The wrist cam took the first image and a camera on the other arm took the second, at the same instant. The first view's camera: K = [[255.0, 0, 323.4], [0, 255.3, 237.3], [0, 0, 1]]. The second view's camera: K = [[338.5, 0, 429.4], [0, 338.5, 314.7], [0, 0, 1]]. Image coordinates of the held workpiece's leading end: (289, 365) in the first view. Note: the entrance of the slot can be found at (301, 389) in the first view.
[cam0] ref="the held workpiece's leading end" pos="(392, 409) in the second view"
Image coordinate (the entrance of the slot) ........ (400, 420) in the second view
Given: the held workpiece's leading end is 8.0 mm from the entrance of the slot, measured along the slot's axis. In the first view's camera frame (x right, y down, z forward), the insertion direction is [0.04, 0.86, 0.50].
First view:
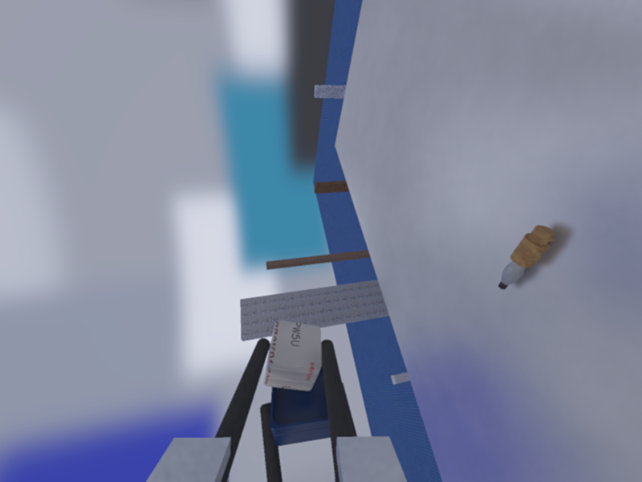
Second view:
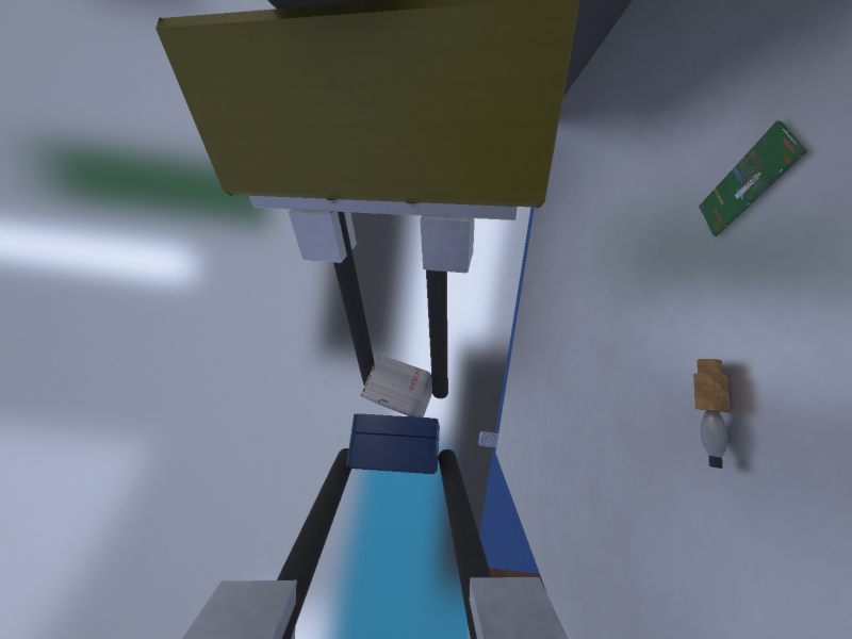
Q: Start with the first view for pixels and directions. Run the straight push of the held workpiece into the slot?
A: Not yet. Tilt the held workpiece's rear end 17° left and 5° away from the camera, pivoting on its leading end. Roll it 5° counterclockwise, as seen from its rear end. Shift the held workpiece 5.8 mm right and 16.0 mm towards the camera. Then slide it straight in.
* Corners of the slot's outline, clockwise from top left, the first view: (274, 367), (326, 360), (334, 416), (271, 426)
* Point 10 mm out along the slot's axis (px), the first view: (300, 381)
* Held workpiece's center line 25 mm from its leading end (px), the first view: (296, 344)
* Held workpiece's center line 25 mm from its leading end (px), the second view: (407, 371)
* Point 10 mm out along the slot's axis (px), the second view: (402, 402)
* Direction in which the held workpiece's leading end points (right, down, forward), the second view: [-0.35, 0.88, -0.31]
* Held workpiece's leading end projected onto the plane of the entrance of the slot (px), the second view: (391, 422)
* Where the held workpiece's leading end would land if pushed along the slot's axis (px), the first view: (291, 371)
